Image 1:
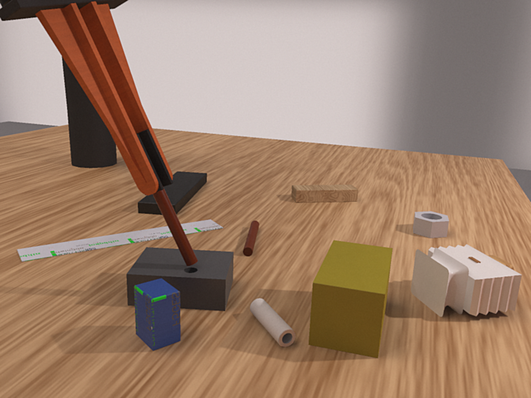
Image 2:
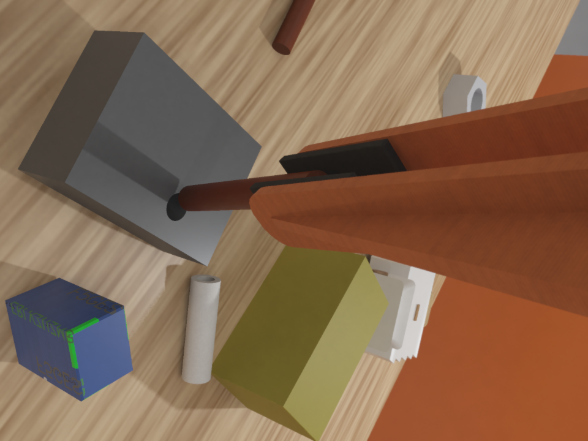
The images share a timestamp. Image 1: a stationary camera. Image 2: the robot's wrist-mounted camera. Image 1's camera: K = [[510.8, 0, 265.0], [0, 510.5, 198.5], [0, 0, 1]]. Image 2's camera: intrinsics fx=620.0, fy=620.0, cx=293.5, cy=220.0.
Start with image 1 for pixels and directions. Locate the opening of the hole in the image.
(190, 270)
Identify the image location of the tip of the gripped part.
(192, 263)
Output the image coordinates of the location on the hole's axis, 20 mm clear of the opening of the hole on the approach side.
(190, 243)
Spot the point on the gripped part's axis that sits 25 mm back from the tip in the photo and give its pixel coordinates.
(177, 231)
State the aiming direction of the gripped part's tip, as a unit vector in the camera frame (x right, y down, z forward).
[0.38, 0.90, 0.22]
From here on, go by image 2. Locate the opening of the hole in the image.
(177, 207)
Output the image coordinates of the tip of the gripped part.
(190, 198)
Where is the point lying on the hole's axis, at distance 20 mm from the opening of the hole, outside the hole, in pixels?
(221, 219)
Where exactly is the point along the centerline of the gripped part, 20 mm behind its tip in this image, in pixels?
(217, 196)
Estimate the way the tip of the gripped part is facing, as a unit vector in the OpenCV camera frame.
[-0.54, 0.00, 0.84]
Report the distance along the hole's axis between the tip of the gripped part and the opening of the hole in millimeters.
3.6 mm
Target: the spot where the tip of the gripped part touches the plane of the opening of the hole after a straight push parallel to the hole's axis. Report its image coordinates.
(182, 196)
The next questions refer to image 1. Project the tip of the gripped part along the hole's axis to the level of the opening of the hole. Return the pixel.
(192, 267)
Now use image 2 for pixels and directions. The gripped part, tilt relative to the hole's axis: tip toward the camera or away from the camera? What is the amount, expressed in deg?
Away, 23.6°
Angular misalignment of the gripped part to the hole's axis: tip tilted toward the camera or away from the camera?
Away
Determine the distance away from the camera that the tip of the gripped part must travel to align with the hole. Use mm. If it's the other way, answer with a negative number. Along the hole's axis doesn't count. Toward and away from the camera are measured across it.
-1.2
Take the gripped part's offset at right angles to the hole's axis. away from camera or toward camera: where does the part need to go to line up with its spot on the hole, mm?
toward camera, 1.2 mm
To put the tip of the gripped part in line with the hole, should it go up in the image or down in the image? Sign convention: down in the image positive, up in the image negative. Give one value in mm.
+3.8
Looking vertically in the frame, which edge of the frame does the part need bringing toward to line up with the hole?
The bottom edge
